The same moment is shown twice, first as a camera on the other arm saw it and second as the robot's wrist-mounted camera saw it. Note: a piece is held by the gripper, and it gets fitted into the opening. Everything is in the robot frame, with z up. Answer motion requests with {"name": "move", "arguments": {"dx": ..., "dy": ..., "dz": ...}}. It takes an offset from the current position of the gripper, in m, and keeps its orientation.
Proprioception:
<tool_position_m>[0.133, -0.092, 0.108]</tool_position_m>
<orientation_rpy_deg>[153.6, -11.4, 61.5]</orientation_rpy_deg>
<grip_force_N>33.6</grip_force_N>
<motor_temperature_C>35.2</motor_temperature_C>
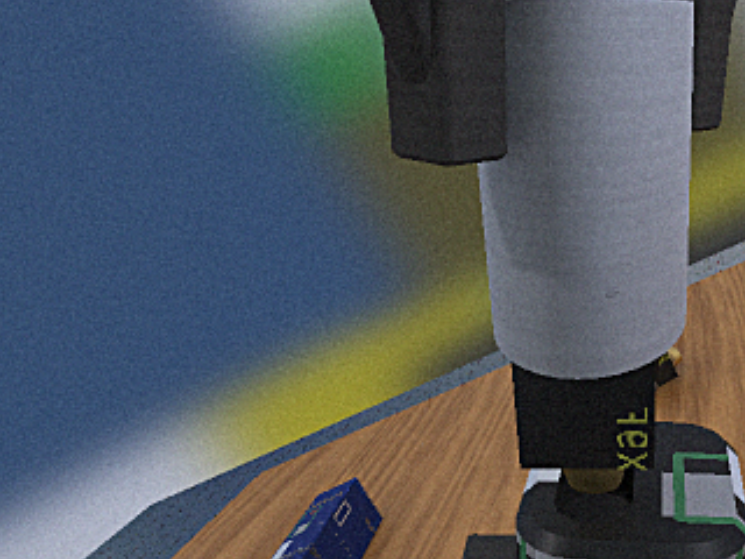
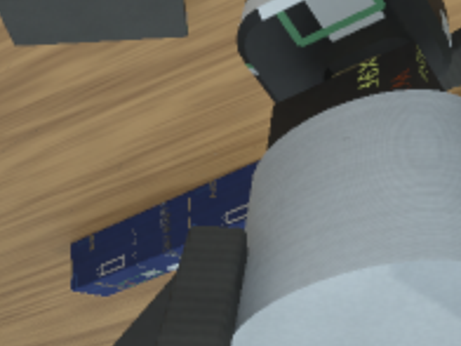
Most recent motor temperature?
35.2 C
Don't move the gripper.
{"name": "move", "arguments": {"dx": 0.000, "dy": 0.000, "dz": 0.000}}
